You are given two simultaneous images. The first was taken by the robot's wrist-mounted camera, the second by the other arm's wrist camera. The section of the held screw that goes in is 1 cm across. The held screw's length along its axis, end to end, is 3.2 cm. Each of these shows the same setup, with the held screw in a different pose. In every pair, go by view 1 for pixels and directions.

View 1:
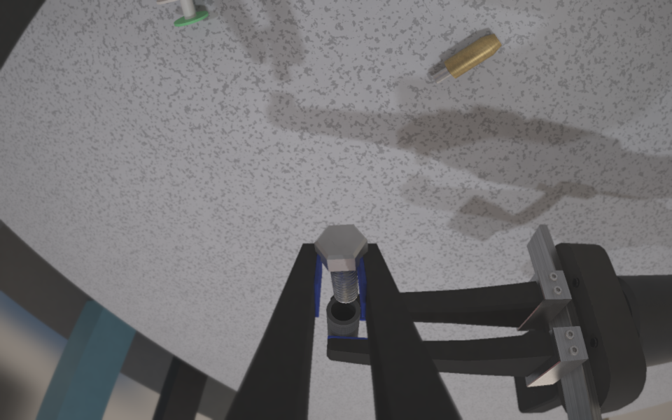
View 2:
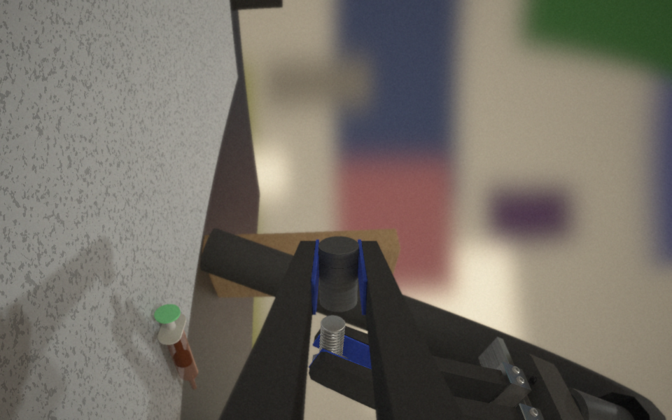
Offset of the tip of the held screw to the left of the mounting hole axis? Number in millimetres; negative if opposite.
-1
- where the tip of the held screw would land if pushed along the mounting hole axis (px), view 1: (345, 305)

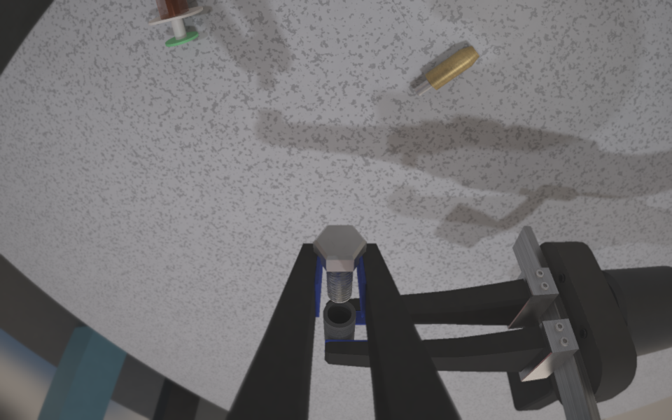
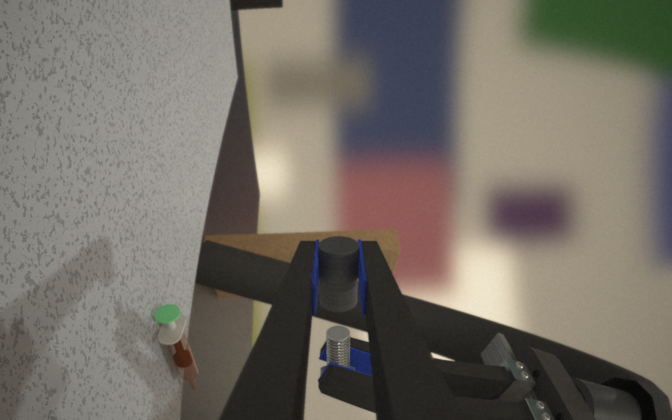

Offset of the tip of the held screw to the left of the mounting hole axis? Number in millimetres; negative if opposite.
0
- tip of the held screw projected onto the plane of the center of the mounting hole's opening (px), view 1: (339, 313)

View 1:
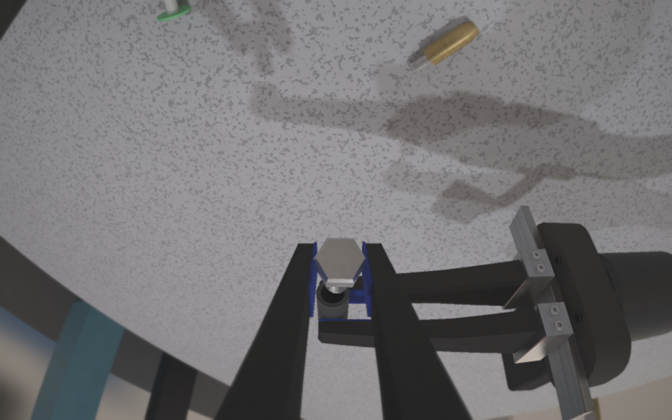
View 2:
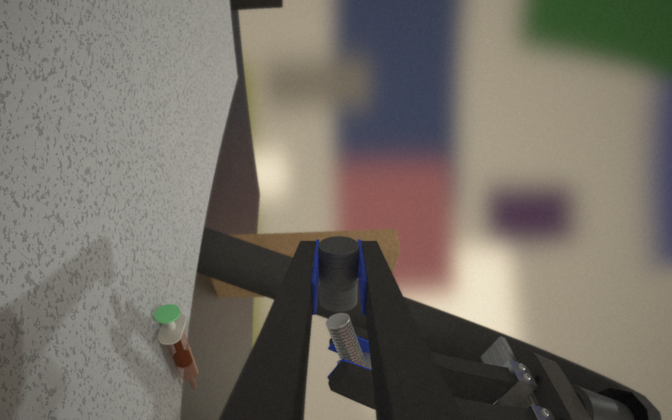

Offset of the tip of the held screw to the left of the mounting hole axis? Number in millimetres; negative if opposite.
-2
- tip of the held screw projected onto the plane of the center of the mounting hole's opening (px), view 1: (336, 291)

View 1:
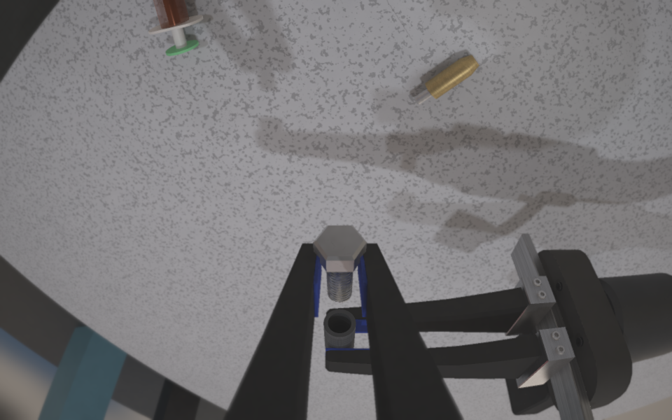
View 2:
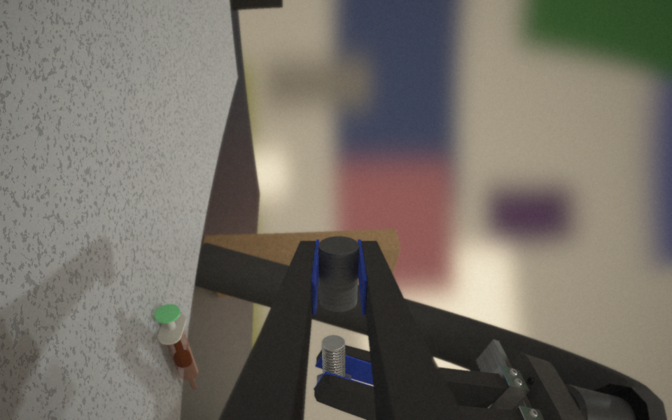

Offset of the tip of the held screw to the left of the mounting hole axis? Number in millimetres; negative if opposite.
0
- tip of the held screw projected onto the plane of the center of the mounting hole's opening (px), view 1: (339, 319)

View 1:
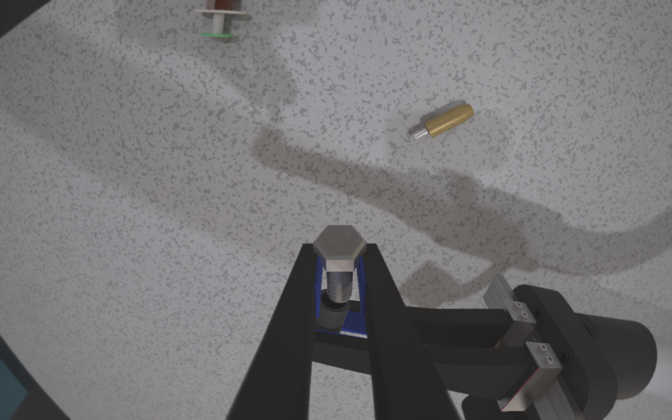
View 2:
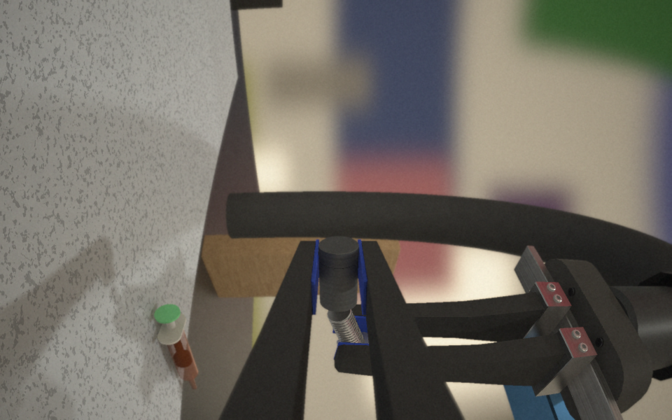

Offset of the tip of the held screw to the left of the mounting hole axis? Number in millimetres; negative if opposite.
-1
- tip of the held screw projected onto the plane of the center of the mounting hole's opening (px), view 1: (337, 300)
